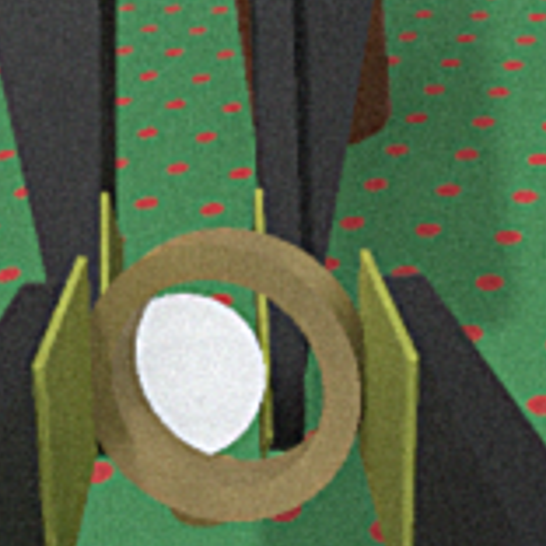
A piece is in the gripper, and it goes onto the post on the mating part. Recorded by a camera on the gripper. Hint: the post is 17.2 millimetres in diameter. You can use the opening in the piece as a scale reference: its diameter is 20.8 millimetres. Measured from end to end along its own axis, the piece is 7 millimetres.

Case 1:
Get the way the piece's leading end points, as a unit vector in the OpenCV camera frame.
[0.25, -0.24, 0.94]
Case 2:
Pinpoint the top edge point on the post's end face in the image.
(183,294)
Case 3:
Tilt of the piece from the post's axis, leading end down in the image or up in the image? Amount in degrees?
up, 20°
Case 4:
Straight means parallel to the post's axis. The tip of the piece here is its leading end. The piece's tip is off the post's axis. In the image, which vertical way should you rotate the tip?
Down
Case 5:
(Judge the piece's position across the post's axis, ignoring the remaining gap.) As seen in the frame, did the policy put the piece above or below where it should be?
Above
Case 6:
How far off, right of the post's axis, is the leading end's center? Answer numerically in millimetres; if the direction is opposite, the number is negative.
5.4
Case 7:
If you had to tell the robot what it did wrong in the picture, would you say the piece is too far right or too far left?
I'd say it's too far right.
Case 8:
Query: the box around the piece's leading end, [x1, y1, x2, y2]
[104, 228, 372, 491]
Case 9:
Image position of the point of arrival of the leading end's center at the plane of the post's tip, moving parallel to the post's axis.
(234,364)
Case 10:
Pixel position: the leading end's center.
(234,362)
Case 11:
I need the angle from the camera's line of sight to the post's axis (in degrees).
2°
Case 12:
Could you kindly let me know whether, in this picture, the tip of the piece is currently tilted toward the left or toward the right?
The tip is tilted toward the right.
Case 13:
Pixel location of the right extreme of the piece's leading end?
(372,376)
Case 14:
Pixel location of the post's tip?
(182,376)
